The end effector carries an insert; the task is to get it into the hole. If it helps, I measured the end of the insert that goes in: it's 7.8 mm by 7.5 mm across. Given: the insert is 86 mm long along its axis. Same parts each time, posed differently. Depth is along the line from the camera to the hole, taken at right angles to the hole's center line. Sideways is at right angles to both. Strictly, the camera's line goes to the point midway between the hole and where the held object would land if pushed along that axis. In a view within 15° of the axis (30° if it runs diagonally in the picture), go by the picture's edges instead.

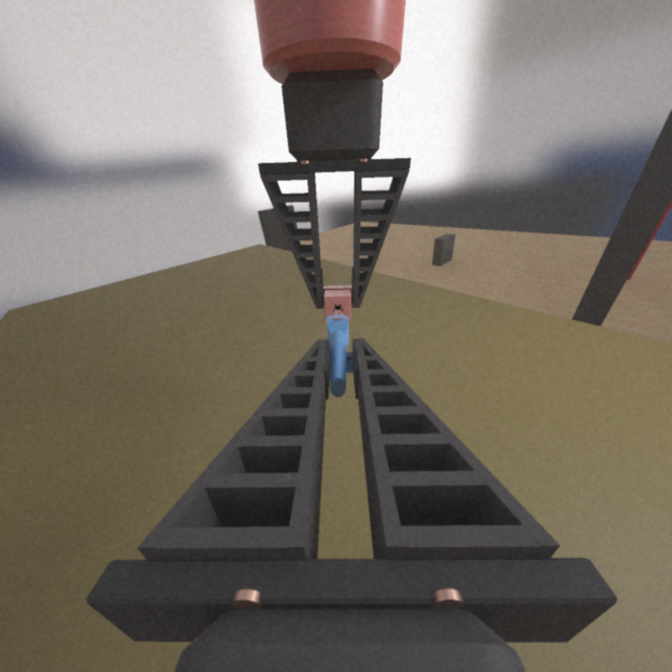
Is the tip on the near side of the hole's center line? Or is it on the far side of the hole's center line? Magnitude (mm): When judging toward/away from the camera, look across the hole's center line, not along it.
near side, 0.1 mm
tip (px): (337, 313)
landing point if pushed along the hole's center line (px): (337, 308)
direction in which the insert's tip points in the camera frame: [0.01, -0.46, 0.89]

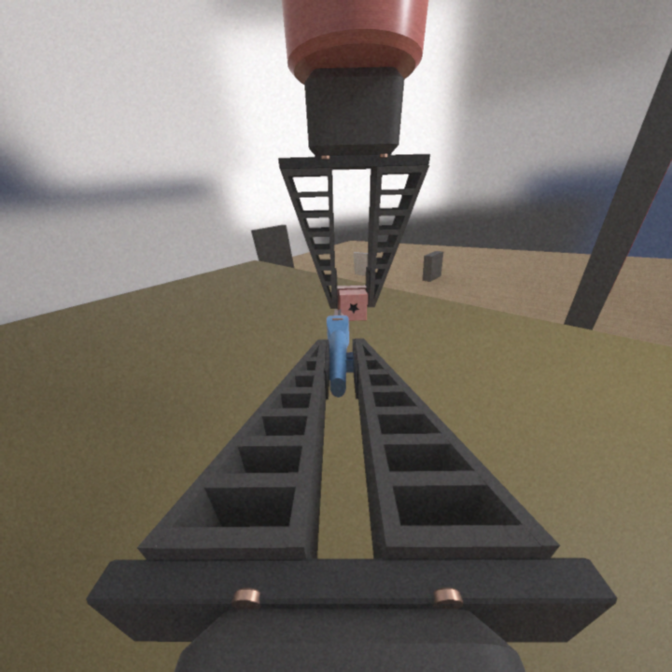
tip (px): (337, 313)
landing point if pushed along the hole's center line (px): (337, 311)
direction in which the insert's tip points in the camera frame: [0.01, -0.46, 0.89]

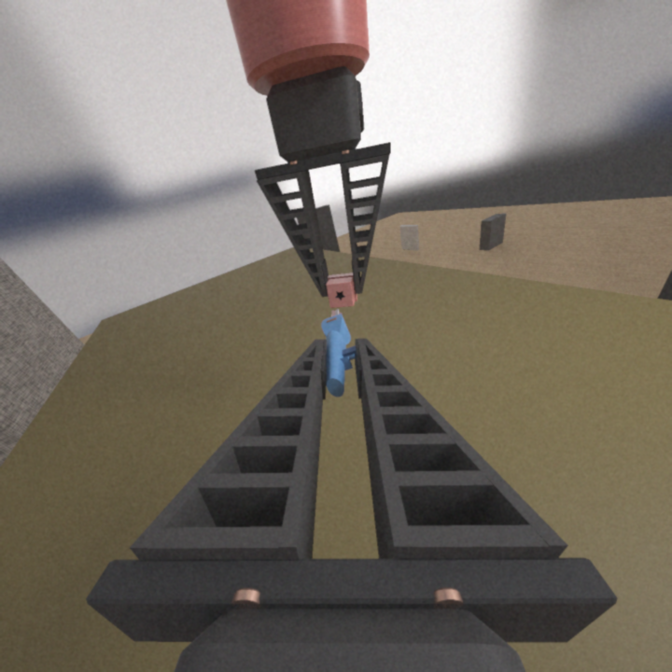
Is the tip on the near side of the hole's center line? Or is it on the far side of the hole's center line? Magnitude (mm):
far side, 4.3 mm
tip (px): (336, 313)
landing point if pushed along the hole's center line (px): (340, 301)
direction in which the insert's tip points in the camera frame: [0.01, -0.46, 0.89]

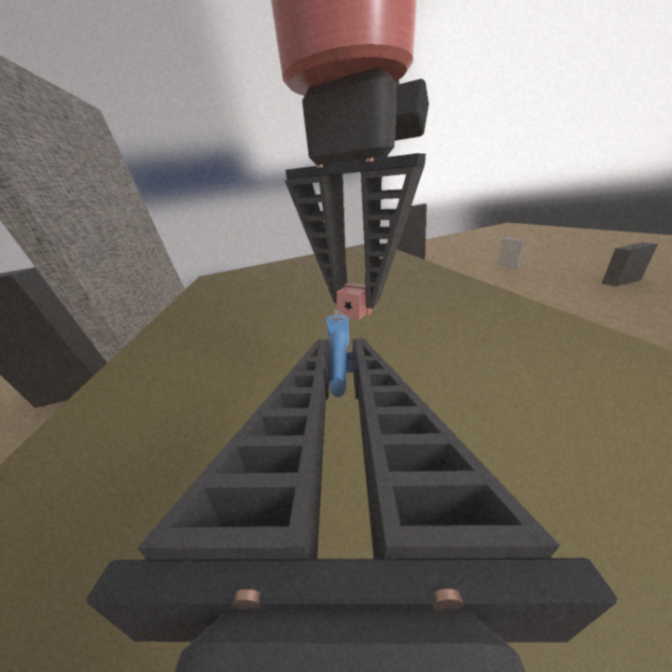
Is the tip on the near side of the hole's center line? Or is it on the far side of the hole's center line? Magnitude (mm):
0.0 mm
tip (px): (337, 313)
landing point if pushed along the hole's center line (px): (348, 305)
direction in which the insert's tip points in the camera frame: [0.01, -0.46, 0.89]

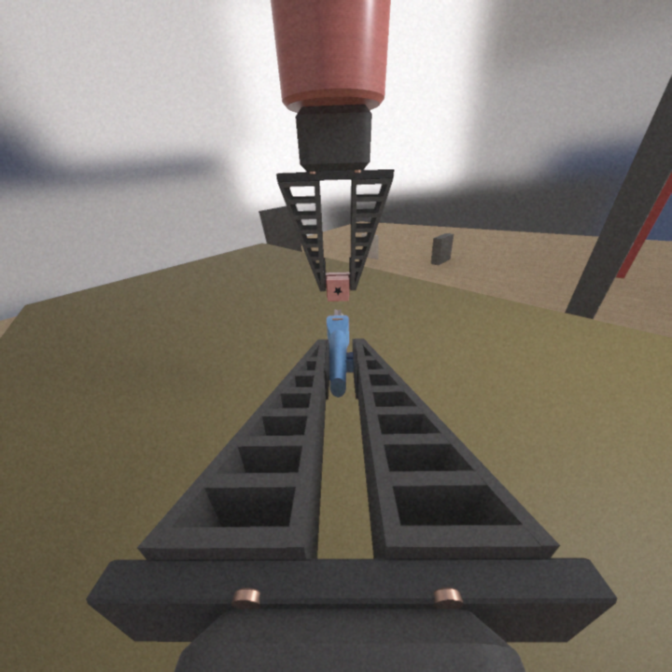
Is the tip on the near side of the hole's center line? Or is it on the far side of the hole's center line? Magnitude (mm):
0.0 mm
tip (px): (337, 313)
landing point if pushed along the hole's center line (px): (337, 290)
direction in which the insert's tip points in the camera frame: [0.01, -0.46, 0.89]

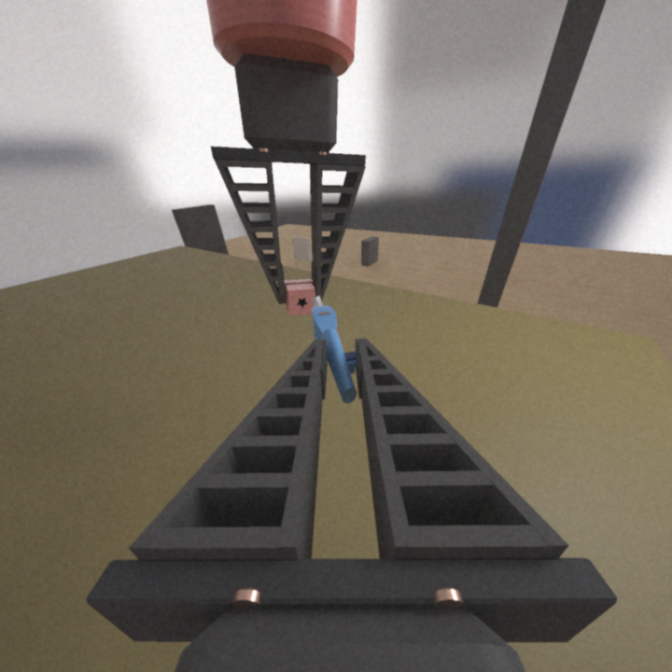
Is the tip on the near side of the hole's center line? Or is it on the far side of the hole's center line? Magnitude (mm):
near side, 2.6 mm
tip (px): (315, 300)
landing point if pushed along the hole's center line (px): (312, 293)
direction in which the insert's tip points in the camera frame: [-0.24, -0.61, 0.76]

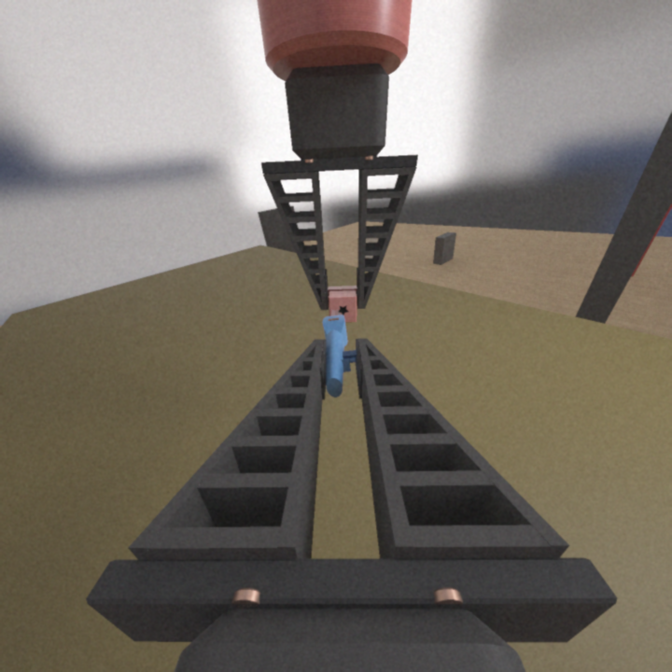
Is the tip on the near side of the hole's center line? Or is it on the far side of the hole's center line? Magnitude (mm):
far side, 0.2 mm
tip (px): (335, 313)
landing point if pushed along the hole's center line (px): (335, 310)
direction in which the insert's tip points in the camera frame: [0.00, -0.46, 0.89]

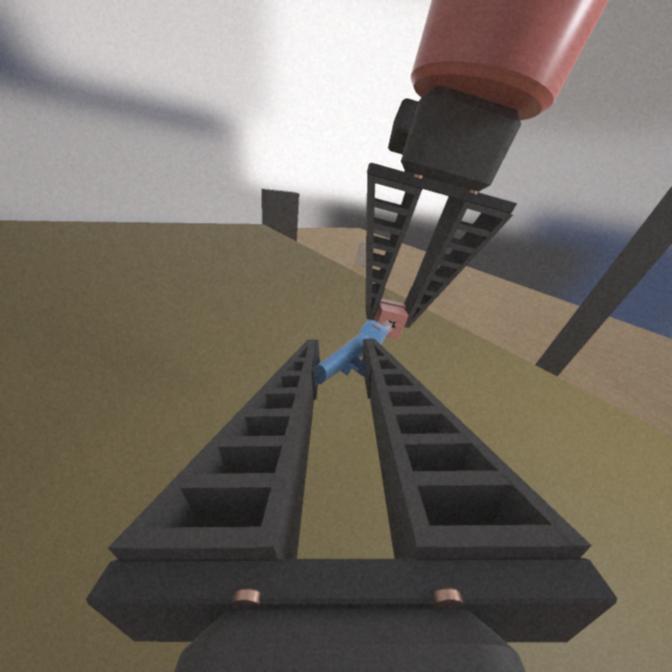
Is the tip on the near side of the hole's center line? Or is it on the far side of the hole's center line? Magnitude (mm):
near side, 5.3 mm
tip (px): (388, 325)
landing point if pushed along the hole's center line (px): (386, 320)
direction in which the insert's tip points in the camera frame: [0.53, -0.29, 0.80]
